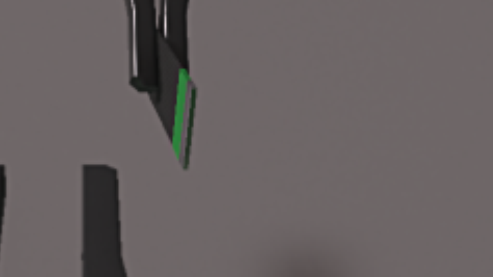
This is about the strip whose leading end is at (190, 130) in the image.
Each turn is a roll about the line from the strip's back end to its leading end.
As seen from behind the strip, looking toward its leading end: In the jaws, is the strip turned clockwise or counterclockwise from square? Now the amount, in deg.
3.8° clockwise
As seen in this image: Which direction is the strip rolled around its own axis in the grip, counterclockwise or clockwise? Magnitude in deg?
3.8° counterclockwise
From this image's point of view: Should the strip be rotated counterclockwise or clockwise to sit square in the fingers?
clockwise
